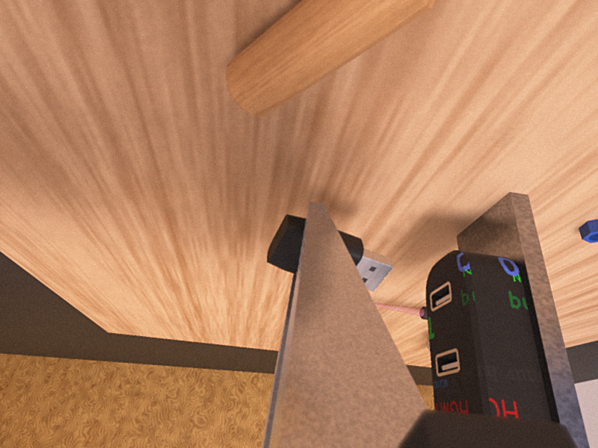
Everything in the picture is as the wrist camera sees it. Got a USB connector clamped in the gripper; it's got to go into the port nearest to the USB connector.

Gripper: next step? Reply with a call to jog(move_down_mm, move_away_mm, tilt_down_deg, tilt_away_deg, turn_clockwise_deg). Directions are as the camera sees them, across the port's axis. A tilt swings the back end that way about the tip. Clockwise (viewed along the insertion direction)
jog(4.6, 5.0, 10, 10, 26)
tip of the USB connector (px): [382, 275]
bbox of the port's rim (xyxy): [431, 284, 450, 309]
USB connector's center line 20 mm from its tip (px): [327, 255]
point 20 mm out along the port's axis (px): [383, 289]
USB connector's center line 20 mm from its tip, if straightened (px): [321, 266]
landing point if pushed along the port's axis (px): [449, 284]
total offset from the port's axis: 7 mm
